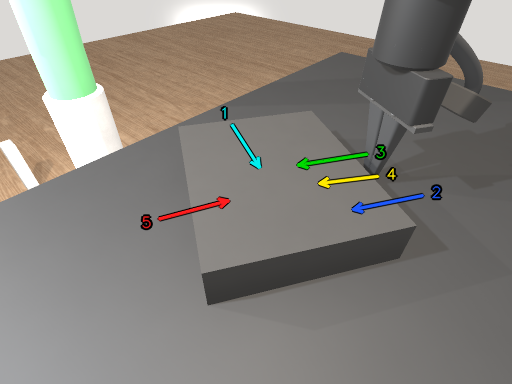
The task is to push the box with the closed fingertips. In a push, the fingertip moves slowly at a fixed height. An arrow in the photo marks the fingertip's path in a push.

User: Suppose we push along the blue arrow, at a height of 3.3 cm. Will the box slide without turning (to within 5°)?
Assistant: No
